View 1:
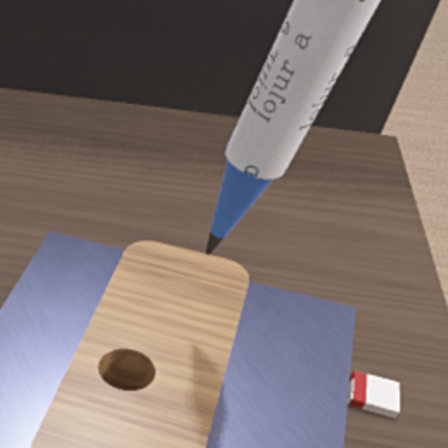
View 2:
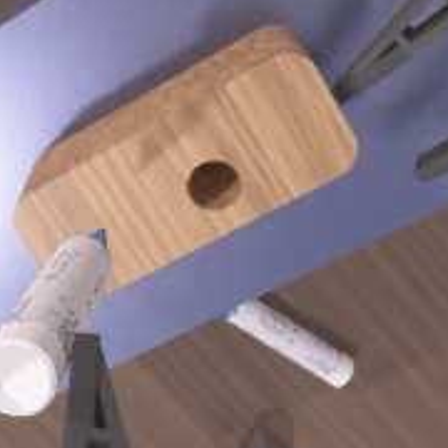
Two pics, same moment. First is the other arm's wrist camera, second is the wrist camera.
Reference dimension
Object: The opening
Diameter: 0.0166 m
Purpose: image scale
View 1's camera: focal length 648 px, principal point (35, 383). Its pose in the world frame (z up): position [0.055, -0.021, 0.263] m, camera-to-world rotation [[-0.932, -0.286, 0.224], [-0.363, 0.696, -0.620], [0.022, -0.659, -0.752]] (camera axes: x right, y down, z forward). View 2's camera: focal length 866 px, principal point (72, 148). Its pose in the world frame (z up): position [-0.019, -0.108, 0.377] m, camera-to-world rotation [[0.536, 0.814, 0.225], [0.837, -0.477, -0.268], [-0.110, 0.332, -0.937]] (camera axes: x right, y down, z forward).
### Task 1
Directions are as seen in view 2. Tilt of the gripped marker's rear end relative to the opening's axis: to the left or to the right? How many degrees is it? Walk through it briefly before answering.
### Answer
Leading end at (103, 231)
50 mm back along its center line: (66, 292)
If it were straight, that would be at (86, 321)
The difference has a component of 20.4 px to the left
At about 4.27 px/mm, that's 20.4 / 4.27 = 4.8 mm
Its rear end leans asin(4.8 / 50) = 6° that way, so its leading end points to the right
Answer: Left, 6°
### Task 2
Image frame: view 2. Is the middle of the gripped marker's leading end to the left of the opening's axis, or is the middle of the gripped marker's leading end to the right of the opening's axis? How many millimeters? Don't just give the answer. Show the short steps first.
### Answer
Leading end at (103, 231), opening at (214, 185)
Gap along the axis ≈ 23.0 mm
Pushed straight in, it lands at (108, 200)
Its miss has a component of 104.5 px to the left
Scale that way ≈ 3.25 px/mm
Offset = 104.5 / 3.25 = 32.2 mm
Answer: Left, 32.2 mm
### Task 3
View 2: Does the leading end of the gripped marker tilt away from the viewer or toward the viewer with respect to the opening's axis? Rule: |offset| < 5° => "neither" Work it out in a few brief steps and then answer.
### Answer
Leading end at (103, 231)
50 mm back along its center line: (66, 292)
If it were straight, that would be at (86, 321)
The difference has a component of 26.2 px toward the viewer
At about 3.78 px/mm, that's 26.2 / 3.78 = 6.9 mm
Its rear end leans asin(6.9 / 50) = 8° that way, so its leading end points away from the viewer
Answer: Away
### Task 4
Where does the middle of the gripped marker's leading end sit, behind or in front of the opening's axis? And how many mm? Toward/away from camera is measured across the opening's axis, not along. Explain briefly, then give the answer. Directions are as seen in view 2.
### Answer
View 2: leading end at (103, 231), opening at (214, 185)
View 1: leading end at (207, 253), opening at (126, 369)
Let g be the gap along the axis, d the offset away from view 2's camera, and s the offset to the right in view 2
s ≈ -32.2 mm
In view 2 it looks 9.5 mm out along the axis: 0.37 g + 0.92 d + 0.15 s = 9.5
In view 1 it looks 36.5 mm out along the axis: 0.69 g + 0.48 d - 0.55 s = 36.5
Solving: g = 22.8 mm, d = 6.4 mm
Answer: Behind, 6.4 mm
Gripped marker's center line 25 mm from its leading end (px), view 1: (245, 178)
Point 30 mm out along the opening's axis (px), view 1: (142, 288)
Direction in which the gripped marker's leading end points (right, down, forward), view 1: [-0.18, 0.60, 0.78]
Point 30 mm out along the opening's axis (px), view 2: (218, 226)
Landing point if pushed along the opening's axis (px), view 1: (191, 313)
